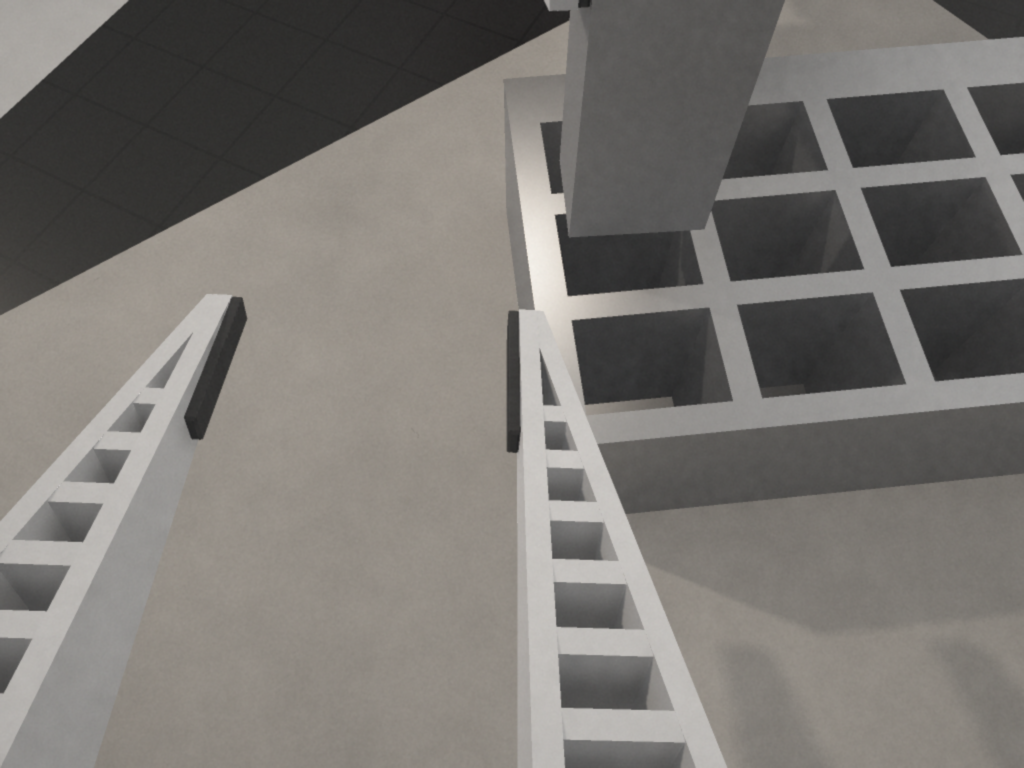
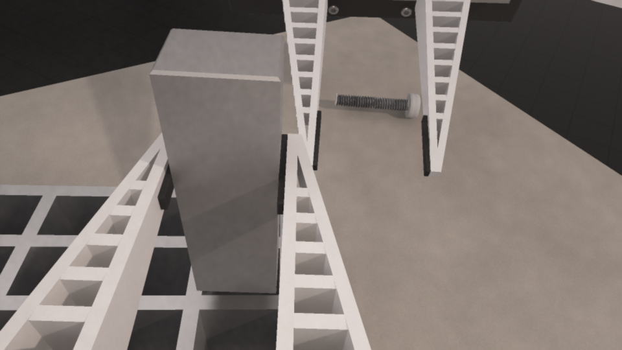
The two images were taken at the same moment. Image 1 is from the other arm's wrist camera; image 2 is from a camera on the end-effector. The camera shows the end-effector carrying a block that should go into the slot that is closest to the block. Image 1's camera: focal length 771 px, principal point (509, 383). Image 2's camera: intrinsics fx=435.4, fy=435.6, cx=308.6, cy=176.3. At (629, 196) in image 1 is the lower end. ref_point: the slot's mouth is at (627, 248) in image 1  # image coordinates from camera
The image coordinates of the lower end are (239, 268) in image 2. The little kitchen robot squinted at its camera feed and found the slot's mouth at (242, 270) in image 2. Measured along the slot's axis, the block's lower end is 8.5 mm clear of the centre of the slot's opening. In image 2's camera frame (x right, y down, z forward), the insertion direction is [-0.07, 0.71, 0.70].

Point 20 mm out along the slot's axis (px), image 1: (643, 172)
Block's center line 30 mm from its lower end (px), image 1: (658, 54)
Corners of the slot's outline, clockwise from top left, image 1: (554, 214), (683, 203), (703, 284), (567, 296)
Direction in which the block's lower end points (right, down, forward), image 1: [0.01, 0.44, 0.90]
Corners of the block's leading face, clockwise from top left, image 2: (208, 246), (276, 248), (274, 292), (199, 290)
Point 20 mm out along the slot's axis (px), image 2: (239, 232)
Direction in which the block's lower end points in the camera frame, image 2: [-0.07, 0.71, 0.70]
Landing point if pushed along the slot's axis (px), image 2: (241, 283)
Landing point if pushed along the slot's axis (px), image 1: (623, 226)
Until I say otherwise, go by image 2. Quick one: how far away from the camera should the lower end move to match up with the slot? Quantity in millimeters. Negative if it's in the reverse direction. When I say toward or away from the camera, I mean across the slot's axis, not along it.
+4.8
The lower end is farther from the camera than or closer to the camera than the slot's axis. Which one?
Closer
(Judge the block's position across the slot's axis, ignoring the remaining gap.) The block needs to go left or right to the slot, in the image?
Right
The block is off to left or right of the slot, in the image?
Left
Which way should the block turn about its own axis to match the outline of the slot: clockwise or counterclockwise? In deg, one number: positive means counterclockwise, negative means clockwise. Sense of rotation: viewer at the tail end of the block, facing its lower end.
+2.2
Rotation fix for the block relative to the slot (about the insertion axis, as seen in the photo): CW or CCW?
CCW
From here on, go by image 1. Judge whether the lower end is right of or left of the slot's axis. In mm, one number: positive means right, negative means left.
-1.4
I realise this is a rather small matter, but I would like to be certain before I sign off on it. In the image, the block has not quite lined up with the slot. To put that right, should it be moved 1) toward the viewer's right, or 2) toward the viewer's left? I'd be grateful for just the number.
1
